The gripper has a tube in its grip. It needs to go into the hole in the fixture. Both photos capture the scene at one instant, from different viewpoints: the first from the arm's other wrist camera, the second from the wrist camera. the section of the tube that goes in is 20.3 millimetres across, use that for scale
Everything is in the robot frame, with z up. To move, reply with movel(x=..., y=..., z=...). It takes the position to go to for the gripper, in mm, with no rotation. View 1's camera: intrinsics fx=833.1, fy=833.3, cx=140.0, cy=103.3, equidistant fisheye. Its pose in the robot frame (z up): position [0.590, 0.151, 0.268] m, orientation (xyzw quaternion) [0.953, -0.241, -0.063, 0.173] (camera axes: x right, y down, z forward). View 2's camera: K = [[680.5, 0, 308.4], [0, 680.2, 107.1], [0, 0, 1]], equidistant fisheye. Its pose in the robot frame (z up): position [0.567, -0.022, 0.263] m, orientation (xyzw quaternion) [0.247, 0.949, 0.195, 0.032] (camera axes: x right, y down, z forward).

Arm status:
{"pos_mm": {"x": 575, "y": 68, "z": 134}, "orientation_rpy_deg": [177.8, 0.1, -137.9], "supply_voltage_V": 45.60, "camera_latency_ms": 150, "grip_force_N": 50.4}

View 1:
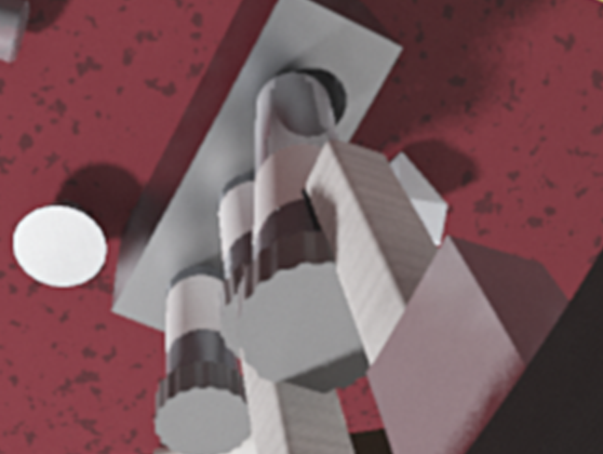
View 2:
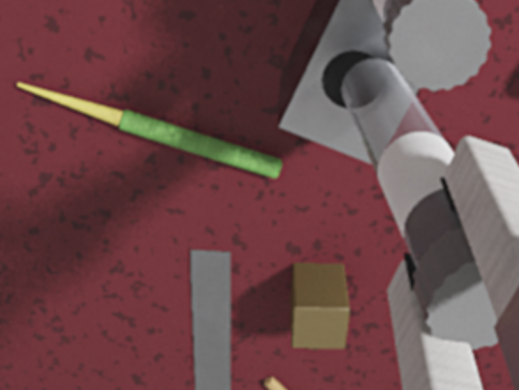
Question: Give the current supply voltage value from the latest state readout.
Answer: 45.60 V
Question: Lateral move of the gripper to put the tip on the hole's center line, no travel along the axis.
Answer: movel(x=580, y=65, z=134)
